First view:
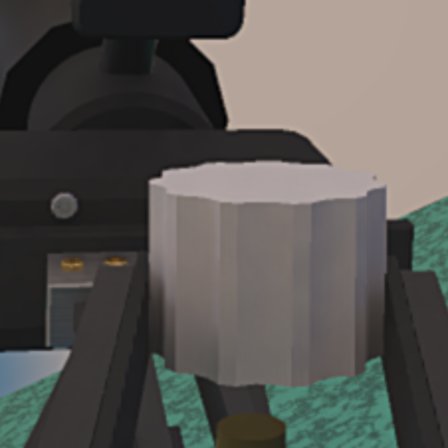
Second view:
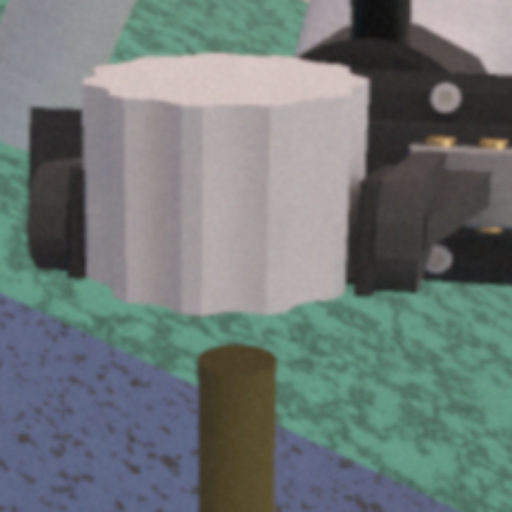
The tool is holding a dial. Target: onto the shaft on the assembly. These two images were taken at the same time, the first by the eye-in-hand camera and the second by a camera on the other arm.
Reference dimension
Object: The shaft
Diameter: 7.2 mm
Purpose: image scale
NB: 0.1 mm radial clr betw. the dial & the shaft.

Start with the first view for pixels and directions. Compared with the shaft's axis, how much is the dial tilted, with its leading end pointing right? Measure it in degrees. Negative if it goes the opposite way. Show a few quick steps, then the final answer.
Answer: Leading end at [266, 345]
10 mm back along its center line: [267, 248]
If it were straight, that would be at [268, 248]
The difference has a component of 1.0 px left
At about 9.72 px/mm, that's 1.0 / 9.72 = 0.1 mm
Its back end leans asin(0.1 / 10) = 1° that way, so its leading end points right
So: +1
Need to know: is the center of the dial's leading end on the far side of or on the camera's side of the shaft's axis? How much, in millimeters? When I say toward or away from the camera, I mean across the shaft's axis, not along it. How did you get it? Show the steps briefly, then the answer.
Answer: The first view: leading end at [266, 345], shaft at [251, 426]
The second view: leading end at [223, 267], shaft at [237, 359]
Let g be the gap along the axis, d the offset away from the first view's camera, and s the offset to the right in the first view
s ≈ 1.4 mm
In the first view it looks 7.8 mm out along the axis: 0.93 g + 0.37 d = 7.8
In the second view it looks 8.1 mm out along the axis: 0.92 g - 0.38 d + 0.07 s = 8.1
Solving: g = 8.5 mm, d = -0.4 mm
So: Camera's side, 0.4 mm
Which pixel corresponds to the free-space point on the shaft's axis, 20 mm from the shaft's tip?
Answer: [255, 233]
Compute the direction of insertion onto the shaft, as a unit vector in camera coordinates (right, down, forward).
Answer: [-0.02, 1.00, 0.01]
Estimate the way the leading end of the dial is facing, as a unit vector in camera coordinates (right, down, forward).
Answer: [-0.01, 1.00, 0.01]
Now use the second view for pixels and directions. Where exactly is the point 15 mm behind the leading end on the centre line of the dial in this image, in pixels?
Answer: [225, 101]
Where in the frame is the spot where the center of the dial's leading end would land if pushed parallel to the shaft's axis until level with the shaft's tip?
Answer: [223, 356]
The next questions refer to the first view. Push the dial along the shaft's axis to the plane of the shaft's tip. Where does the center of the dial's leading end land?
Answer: [264, 428]
